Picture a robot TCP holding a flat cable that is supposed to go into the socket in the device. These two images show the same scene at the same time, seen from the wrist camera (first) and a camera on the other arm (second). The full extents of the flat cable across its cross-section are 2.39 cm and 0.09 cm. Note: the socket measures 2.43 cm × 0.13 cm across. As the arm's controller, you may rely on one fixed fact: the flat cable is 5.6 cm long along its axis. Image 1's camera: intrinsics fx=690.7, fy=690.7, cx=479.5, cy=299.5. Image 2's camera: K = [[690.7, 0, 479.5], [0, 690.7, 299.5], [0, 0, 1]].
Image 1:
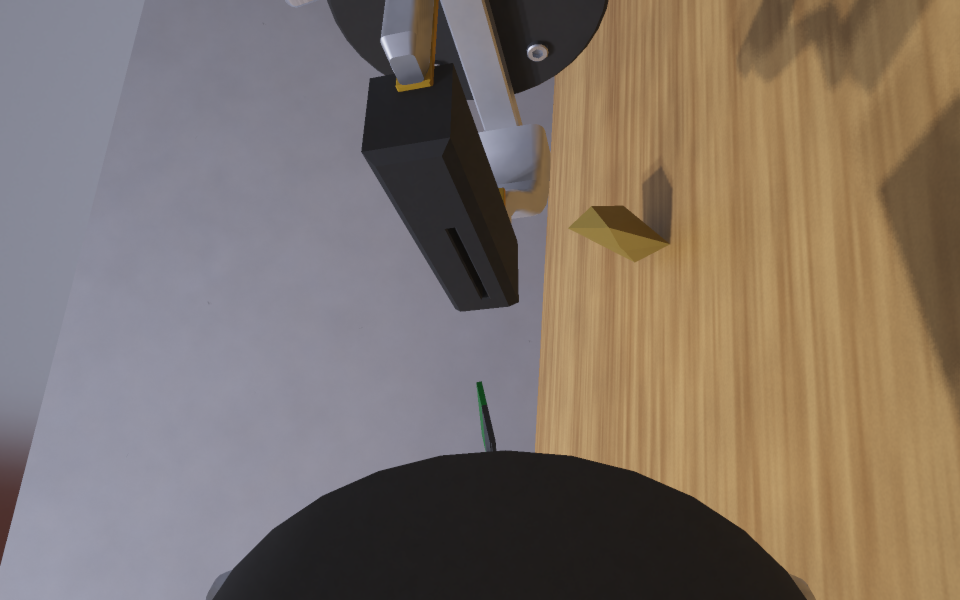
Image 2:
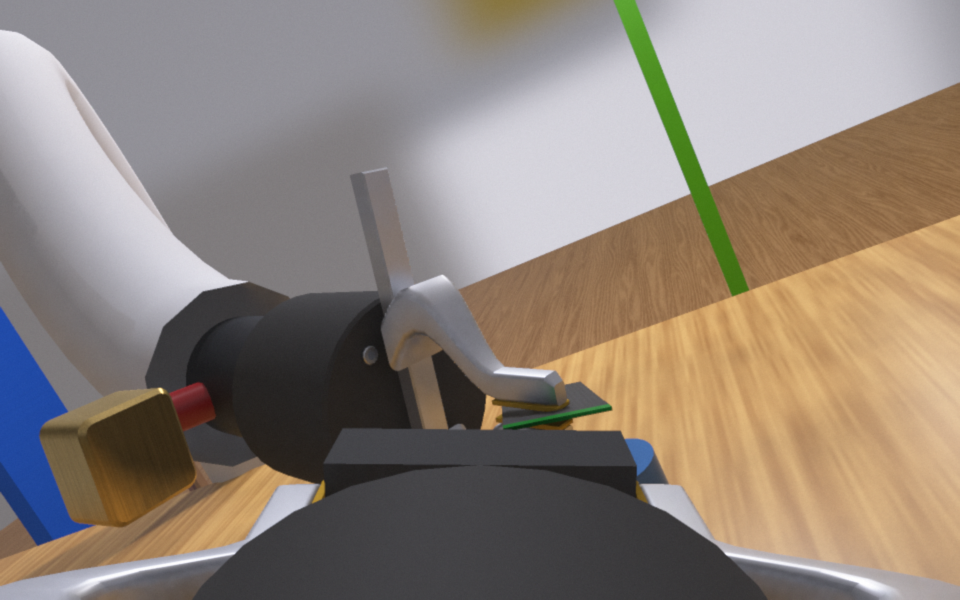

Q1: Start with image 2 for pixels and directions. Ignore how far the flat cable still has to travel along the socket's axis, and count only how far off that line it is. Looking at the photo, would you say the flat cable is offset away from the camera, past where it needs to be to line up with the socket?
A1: Yes
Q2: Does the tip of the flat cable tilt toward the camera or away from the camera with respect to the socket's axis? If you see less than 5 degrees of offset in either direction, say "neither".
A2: Toward
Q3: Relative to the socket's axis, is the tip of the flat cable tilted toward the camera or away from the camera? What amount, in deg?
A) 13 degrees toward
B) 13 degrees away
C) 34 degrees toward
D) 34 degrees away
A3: A
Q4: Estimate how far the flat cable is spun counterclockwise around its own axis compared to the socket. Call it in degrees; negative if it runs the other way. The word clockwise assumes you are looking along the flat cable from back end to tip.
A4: -12
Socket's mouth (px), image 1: (469, 266)
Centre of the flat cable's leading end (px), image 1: (481, 410)
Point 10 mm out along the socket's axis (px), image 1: (468, 317)
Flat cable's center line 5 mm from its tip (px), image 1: (487, 437)
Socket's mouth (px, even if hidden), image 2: (518, 466)
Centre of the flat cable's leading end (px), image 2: (557, 419)
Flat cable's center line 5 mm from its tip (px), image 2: (555, 415)
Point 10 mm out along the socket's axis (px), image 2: (516, 443)
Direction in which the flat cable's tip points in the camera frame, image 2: [-0.02, -0.02, -1.00]
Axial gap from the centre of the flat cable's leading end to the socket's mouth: 23 mm
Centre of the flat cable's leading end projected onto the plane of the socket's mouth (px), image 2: (569, 467)
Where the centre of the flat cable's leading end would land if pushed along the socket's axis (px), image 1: (482, 291)
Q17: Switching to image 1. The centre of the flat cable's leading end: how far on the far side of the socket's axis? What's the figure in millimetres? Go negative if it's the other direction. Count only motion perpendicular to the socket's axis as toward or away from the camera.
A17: 9
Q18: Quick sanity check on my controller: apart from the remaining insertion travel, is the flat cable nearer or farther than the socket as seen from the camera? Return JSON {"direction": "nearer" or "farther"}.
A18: {"direction": "farther"}
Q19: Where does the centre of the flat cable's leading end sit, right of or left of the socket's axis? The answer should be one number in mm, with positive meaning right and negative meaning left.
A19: 2
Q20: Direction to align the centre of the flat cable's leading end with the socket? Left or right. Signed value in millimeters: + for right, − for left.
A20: -2
